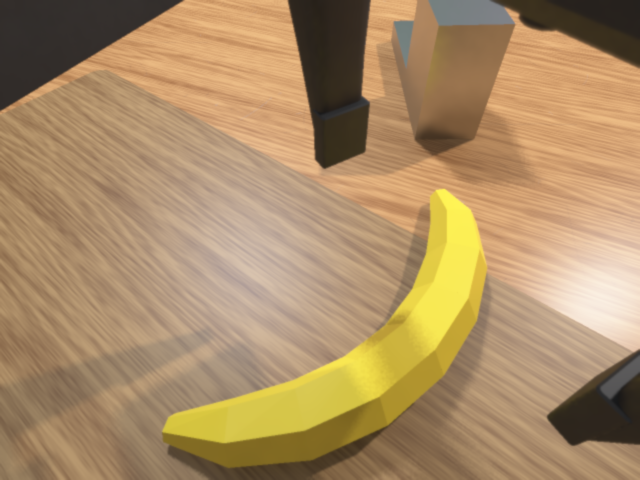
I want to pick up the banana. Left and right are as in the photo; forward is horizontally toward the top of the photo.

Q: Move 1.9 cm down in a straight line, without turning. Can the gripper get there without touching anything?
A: Yes
